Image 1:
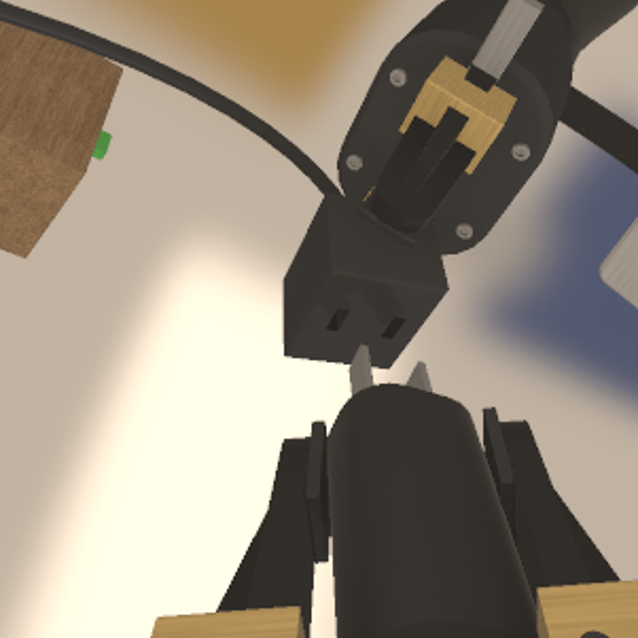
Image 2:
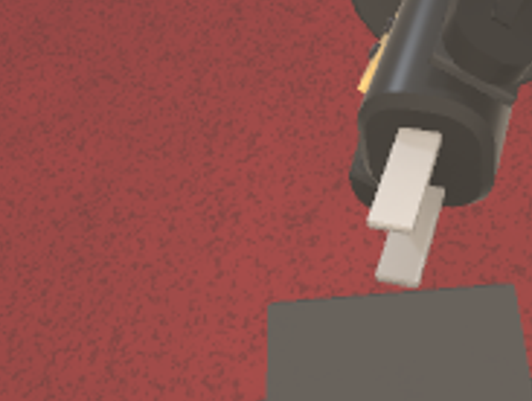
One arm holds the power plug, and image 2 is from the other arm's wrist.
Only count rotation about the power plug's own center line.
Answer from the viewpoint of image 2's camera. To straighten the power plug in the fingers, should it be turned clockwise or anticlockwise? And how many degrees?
28.0° clockwise
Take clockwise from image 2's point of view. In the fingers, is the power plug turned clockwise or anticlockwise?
Anticlockwise
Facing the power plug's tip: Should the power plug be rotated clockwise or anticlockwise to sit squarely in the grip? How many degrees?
28.0° clockwise
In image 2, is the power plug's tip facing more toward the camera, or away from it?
Toward
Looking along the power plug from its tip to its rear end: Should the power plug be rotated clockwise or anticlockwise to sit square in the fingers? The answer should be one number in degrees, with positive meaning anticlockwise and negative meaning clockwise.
-28.0
